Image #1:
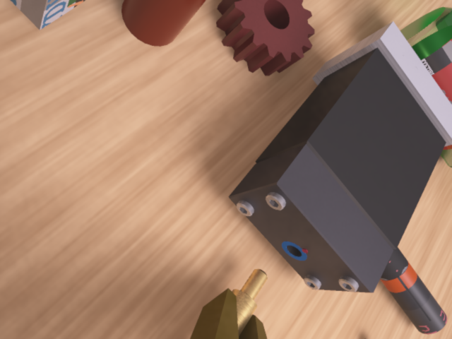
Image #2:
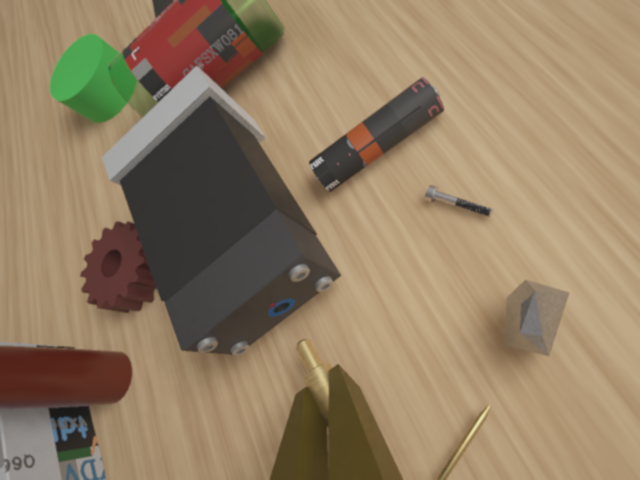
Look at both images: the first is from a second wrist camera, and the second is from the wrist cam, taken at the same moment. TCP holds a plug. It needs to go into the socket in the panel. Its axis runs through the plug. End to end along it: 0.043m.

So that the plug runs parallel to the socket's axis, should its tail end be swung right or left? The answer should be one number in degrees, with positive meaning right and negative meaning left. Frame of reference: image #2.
0
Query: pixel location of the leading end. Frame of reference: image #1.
(261, 272)
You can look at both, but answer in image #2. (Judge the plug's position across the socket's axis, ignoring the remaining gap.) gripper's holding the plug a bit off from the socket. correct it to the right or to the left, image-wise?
to the left
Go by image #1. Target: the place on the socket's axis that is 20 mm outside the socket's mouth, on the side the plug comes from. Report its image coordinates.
(264, 298)
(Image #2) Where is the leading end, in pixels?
(301, 342)
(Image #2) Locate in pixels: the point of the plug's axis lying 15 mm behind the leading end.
(323, 383)
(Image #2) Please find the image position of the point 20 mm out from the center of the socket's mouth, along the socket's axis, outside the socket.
(309, 361)
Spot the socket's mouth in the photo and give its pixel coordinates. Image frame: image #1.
(294, 251)
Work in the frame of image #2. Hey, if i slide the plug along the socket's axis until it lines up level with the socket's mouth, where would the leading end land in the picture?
(287, 314)
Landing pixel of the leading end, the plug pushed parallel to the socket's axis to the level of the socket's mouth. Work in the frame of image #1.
(278, 247)
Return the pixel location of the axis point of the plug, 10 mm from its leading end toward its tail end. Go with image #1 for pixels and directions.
(246, 296)
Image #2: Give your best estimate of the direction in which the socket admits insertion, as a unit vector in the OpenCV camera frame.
[-0.47, -0.74, 0.49]
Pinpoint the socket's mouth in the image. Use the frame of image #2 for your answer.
(281, 307)
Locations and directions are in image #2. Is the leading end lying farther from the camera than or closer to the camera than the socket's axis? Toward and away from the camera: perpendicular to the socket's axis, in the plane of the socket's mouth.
farther
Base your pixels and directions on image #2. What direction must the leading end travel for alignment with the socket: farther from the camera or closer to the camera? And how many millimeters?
closer, 7.0 mm
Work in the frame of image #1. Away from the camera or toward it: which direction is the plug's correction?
Toward the camera.
